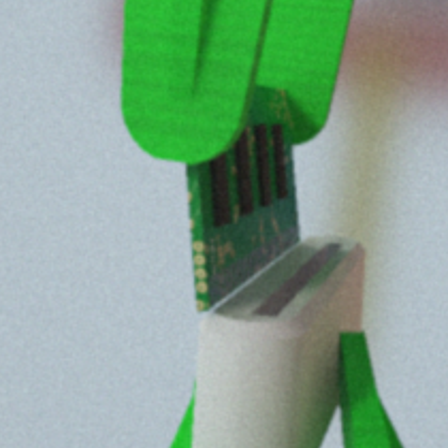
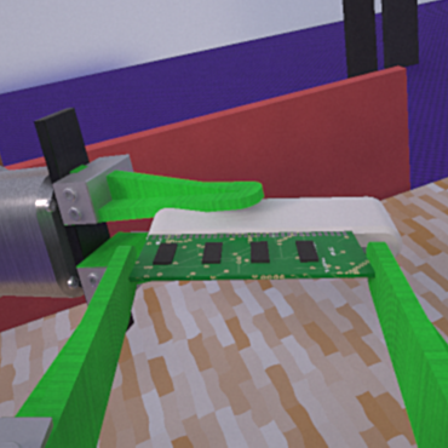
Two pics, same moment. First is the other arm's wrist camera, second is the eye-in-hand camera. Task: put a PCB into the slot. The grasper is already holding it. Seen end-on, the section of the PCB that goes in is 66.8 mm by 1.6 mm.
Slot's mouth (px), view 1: (307, 271)
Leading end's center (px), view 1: (260, 269)
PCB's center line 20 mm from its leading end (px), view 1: (250, 146)
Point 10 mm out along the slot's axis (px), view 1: (311, 210)
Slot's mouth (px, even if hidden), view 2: (263, 253)
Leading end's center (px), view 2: (250, 234)
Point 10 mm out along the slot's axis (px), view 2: (264, 270)
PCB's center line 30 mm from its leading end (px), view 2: (251, 276)
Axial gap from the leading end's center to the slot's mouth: 0.3 mm
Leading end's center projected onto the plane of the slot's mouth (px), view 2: (250, 234)
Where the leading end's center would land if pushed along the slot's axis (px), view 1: (260, 271)

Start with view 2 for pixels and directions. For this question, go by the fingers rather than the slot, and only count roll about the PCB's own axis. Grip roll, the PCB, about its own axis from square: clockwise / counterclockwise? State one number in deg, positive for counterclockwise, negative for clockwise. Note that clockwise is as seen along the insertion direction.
0

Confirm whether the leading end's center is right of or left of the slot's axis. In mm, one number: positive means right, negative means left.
-4.2

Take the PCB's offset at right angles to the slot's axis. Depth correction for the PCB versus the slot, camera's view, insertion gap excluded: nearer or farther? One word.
farther

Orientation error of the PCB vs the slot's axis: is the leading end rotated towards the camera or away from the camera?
Away

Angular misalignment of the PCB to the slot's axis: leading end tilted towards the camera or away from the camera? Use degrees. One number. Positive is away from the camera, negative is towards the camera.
8

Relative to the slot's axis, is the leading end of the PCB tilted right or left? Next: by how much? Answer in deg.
0°
